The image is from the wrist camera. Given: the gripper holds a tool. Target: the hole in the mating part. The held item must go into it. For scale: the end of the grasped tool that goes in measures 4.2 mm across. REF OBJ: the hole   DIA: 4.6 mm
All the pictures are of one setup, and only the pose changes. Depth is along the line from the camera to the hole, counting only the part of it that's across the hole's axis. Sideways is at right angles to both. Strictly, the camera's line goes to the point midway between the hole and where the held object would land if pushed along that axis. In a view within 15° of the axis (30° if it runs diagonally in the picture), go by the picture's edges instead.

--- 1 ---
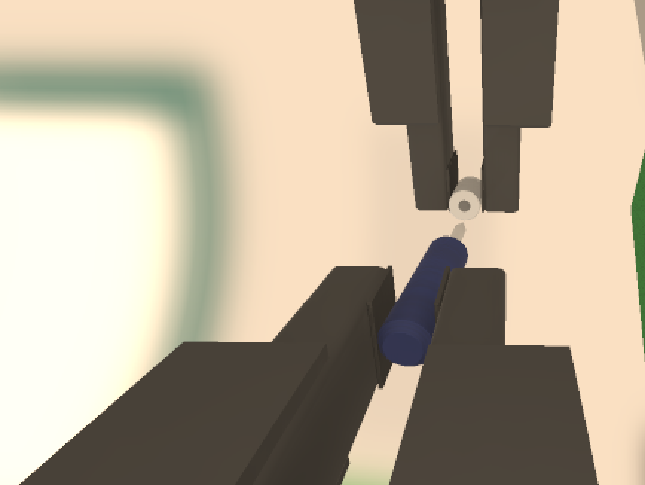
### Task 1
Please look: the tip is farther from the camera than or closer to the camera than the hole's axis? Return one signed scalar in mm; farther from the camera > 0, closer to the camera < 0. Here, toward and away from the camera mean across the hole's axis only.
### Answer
4
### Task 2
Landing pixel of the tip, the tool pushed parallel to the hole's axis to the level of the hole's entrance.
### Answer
[465, 217]

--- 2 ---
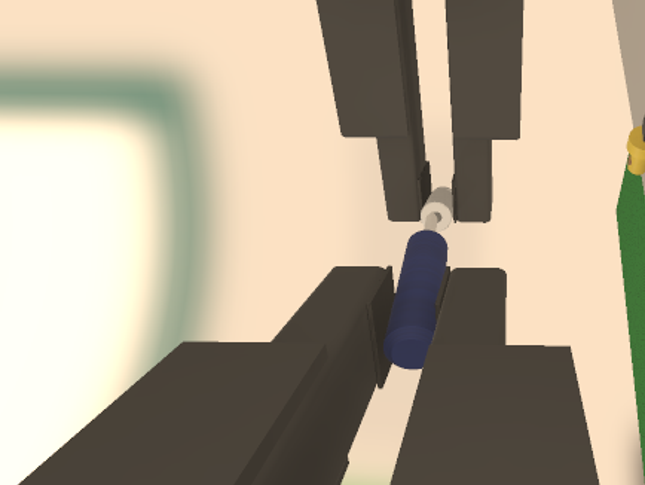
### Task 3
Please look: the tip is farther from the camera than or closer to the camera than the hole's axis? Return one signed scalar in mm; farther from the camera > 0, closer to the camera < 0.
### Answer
-4
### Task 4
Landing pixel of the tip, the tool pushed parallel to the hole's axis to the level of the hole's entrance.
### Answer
[435, 207]
